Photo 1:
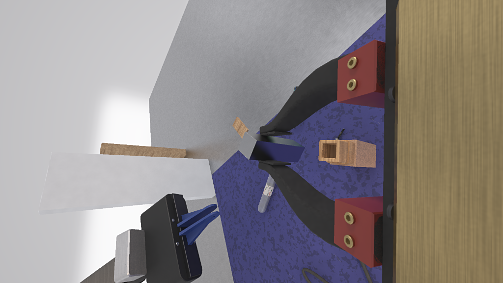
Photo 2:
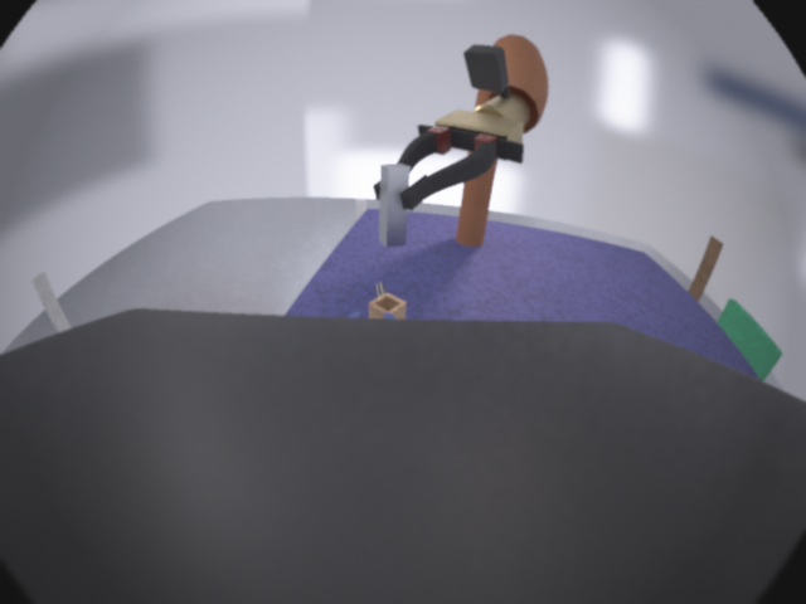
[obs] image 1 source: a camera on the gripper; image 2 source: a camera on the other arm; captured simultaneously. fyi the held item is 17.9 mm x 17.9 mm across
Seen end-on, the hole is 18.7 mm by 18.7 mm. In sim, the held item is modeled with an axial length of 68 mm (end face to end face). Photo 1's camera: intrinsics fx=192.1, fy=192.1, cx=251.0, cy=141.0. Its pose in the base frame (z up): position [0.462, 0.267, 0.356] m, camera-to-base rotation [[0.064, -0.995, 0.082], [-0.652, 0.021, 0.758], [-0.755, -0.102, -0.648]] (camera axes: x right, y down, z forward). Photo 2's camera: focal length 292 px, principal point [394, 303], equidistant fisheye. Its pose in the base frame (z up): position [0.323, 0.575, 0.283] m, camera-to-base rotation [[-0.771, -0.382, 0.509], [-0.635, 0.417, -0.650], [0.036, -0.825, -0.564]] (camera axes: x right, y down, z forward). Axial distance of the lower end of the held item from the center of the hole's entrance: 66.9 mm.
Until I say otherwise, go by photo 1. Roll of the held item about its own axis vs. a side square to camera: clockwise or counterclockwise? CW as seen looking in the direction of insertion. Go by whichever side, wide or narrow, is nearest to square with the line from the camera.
Clockwise
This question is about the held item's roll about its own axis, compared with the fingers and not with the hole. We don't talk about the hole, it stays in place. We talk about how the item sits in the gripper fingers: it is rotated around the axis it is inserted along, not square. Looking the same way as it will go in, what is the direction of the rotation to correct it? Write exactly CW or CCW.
CCW
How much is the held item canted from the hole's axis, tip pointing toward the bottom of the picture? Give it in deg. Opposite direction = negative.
0
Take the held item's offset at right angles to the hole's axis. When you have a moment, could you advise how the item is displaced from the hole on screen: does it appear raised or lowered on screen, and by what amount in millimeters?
Lowered, 5.4 mm
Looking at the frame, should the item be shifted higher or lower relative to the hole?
Higher
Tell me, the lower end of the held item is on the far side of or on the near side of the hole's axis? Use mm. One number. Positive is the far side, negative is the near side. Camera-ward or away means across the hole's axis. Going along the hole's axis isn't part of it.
1.9
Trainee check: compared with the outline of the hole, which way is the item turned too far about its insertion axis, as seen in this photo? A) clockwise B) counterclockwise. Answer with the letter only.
A
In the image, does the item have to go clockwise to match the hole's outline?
No.
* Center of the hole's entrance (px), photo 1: [328, 150]
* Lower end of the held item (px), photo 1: [295, 150]
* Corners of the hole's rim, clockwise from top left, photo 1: [322, 143], [336, 143], [335, 158], [321, 157]
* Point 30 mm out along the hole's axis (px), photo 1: [316, 148]
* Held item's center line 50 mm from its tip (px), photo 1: [261, 147]
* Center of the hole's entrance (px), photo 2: [387, 302]
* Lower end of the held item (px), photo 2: [392, 242]
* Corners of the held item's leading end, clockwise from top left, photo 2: [378, 240], [397, 237], [405, 245], [386, 247]
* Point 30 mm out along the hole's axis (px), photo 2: [388, 276]
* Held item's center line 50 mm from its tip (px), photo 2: [394, 186]
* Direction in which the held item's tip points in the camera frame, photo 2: [-0.04, 0.82, 0.56]
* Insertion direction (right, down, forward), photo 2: [-0.04, 0.82, 0.56]
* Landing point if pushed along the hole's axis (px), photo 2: [390, 305]
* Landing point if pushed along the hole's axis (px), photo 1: [326, 154]
